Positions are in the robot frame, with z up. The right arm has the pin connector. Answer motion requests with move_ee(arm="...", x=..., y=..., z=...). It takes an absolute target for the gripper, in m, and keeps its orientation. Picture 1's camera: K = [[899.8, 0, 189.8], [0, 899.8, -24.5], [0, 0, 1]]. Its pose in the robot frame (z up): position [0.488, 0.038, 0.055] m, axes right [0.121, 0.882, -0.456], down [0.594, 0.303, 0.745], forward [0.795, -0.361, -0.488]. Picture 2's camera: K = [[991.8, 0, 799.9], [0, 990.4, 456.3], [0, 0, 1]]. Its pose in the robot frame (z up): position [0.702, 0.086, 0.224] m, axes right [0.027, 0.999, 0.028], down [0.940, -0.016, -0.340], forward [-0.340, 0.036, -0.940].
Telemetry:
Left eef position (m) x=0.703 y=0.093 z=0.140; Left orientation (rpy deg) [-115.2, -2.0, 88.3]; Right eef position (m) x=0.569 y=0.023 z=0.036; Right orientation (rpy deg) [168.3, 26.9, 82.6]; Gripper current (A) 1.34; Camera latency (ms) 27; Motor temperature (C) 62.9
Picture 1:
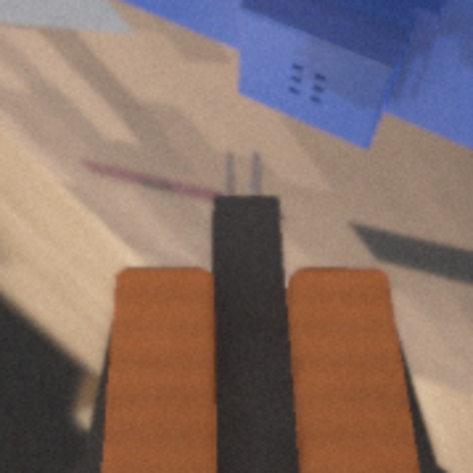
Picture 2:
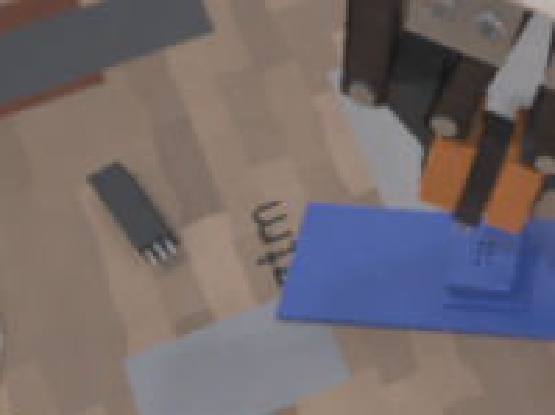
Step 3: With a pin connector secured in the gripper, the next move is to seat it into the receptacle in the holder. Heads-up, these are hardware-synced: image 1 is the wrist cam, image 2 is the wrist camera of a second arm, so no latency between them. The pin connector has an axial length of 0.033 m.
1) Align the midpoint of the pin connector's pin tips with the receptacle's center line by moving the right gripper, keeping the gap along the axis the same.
move_ee(arm="right", x=0.569, y=0.025, z=0.036)
